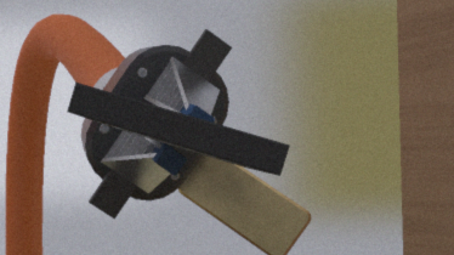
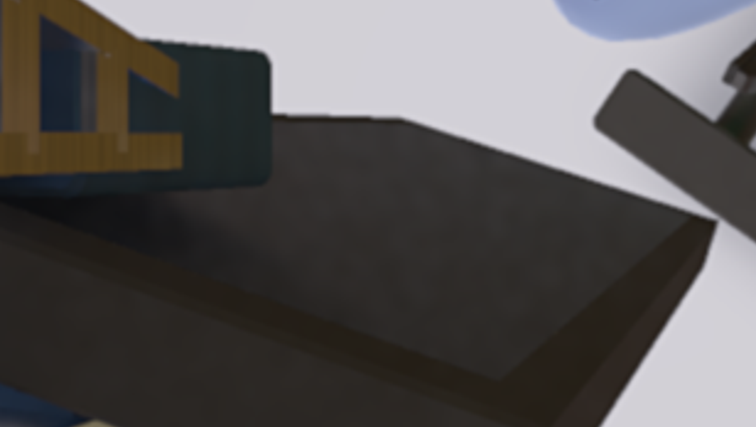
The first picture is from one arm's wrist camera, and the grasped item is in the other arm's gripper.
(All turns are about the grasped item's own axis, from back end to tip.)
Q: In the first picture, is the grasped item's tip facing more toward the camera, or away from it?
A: toward
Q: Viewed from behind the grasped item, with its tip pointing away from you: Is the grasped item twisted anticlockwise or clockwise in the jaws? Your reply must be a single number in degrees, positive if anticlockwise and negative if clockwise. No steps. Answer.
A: -17.5
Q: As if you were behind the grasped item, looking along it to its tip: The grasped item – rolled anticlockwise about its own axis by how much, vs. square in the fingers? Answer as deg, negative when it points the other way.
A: -17.5
